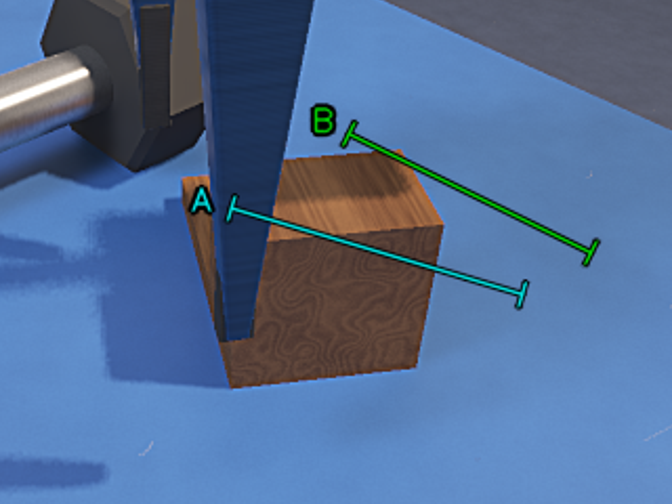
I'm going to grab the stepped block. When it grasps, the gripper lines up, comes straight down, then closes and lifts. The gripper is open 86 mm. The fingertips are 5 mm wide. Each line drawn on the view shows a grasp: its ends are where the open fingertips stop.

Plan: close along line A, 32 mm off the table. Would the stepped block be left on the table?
Yes
